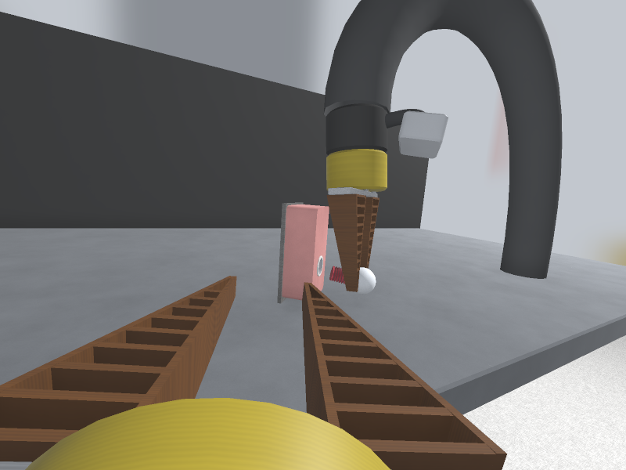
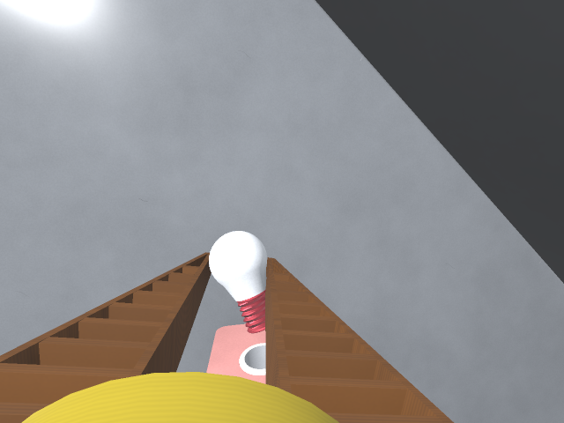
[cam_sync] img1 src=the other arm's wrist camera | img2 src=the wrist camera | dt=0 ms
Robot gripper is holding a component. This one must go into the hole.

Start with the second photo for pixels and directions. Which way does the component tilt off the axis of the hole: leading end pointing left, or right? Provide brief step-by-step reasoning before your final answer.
Leading end at (263, 325)
50 mm back along its center line: (228, 233)
If it were straight, that would be at (257, 228)
The difference has a component of 29.6 px left
At about 2.01 px/mm, that's 29.6 / 2.01 = 14.7 mm
Its tail end leans asin(14.7 / 50) = 17° that way, so its leading end points right
Final answer: Right
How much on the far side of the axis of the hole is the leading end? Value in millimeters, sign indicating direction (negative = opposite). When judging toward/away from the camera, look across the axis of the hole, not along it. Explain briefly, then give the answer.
The second photo: leading end at (263, 325), hole at (262, 356)
The first photo: leading end at (331, 273), hole at (320, 266)
Let g be the gap along the axis, d the offset away from the second photo's camera, and s the offset to the right in the second photo
s ≈ 1.3 mm
In the second photo it looks 14.1 mm out along the axis: 0.82 g + 0.57 d = 14.1
In the first photo it looks 5.9 mm across the axis (down is positive): 0.97 d + 0.26 s = 5.9
Solving: g = 13.2 mm, d = 5.7 mm
Final answer: +5.7
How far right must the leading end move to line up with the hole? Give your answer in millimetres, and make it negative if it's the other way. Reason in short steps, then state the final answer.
Leading end at (263, 325), hole at (262, 356)
Gap along the axis ≈ 13.1 mm
Pushed straight in, it lands at (264, 349)
Its miss has a component of 2.5 px right
Scale that way ≈ 1.99 px/mm
Offset = 2.5 / 1.99 = 1.3 mm
Final answer: -1.3
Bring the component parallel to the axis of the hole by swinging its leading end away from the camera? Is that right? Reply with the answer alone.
Yes
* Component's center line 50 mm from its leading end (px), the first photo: (374, 283)
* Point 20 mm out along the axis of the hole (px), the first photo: (338, 268)
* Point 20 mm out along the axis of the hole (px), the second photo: (260, 318)
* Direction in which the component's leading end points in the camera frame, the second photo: [0.36, 0.93, -0.04]
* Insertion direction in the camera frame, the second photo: [0.05, 0.99, 0.13]
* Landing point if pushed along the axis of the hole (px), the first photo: (320, 271)
